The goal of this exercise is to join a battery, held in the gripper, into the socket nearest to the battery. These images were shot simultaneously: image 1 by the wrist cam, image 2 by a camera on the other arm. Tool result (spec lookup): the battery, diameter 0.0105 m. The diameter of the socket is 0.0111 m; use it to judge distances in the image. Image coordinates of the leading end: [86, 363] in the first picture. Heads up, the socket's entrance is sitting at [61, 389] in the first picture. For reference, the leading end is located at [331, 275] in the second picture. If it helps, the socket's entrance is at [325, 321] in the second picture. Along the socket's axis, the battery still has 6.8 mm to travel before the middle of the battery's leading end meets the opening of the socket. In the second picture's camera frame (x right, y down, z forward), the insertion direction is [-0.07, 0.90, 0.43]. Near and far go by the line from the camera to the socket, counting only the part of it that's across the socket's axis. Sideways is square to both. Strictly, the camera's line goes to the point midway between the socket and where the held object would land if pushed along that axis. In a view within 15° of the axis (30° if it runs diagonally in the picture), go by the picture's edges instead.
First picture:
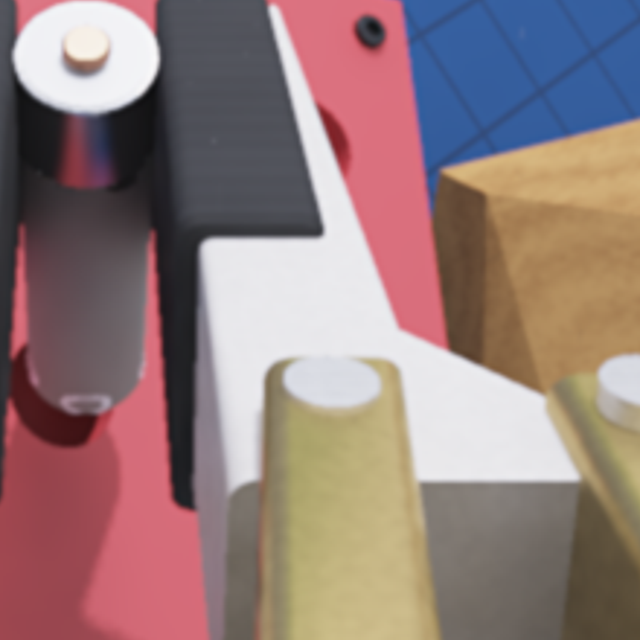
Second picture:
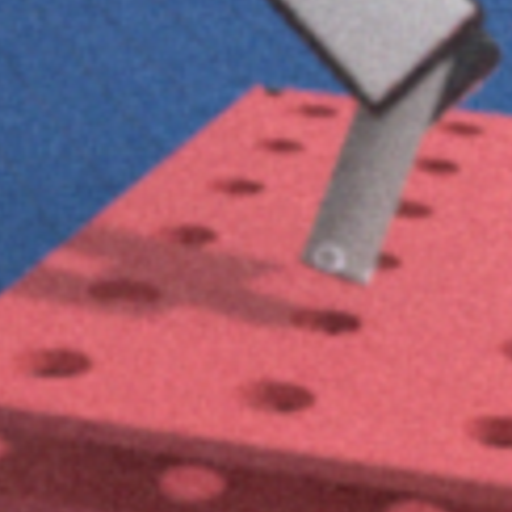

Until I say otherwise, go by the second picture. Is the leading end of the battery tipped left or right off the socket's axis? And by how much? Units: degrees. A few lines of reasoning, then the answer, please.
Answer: Leading end at [331, 275]
20 mm back along its center line: [381, 143]
If it were straight, that would be at [342, 138]
The difference has a component of 40.0 px right
At about 7.09 px/mm, that's 40.0 / 7.09 = 5.6 mm
Its back end leans asin(5.6 / 20) = 16° that way, so its leading end points left
So: left, 16°
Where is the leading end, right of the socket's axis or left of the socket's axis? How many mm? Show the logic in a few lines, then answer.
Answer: Leading end at [331, 275], socket at [325, 321]
Gap along the axis ≈ 6.8 mm
Pushed straight in, it lands at [328, 319]
Its miss has a component of 2.9 px right
Scale that way ≈ 6.9 px/mm
Offset = 2.9 / 6.9 = 0.4 mm
So: right, 0.4 mm
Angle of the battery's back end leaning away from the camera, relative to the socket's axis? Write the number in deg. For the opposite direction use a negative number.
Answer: +23
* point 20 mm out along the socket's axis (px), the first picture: [164, 320]
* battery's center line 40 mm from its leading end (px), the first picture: [86, 88]
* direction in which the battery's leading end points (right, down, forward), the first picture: [0.00, 0.62, 0.78]
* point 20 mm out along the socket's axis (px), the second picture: [335, 186]
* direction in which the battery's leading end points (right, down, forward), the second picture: [-0.35, 0.94, 0.04]
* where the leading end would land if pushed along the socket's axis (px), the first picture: [53, 386]
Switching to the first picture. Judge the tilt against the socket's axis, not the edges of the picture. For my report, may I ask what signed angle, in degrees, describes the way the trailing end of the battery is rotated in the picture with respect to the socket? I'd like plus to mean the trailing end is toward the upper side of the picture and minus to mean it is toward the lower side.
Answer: +24°
